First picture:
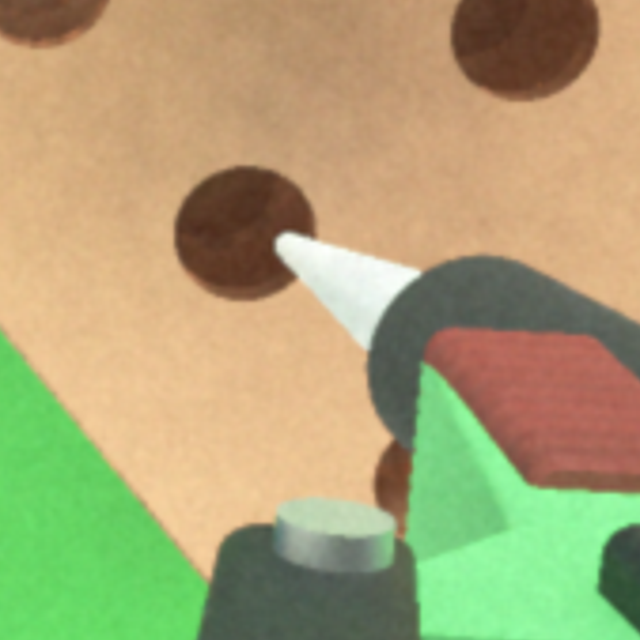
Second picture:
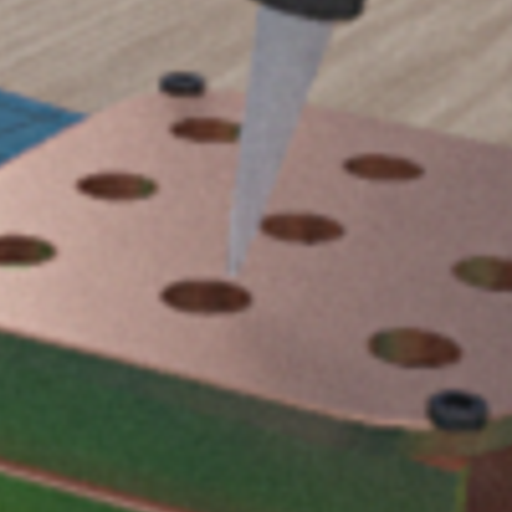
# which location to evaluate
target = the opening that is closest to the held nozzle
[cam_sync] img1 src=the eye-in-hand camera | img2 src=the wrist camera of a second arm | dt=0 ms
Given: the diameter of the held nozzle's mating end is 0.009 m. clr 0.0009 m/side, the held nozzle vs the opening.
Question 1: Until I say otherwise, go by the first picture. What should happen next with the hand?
Swing the held nozzle's tail end 12° to the left, pivoting on its tip. Shift the held nozzle 2.8 mm to the left. Then push it straight in.
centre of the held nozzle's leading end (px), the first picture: (287, 245)
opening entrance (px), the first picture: (245, 233)
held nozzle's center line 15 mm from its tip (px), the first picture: (363, 293)
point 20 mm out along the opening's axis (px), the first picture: (284, 297)
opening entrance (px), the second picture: (206, 296)
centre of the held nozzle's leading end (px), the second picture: (231, 274)
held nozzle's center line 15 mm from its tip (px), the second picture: (262, 151)
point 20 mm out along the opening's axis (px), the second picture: (214, 132)
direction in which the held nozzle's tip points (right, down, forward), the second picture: [-0.22, 0.87, 0.45]
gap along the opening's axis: 2.6 mm
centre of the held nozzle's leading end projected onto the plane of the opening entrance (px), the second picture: (230, 294)
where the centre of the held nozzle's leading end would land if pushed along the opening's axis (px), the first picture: (281, 238)
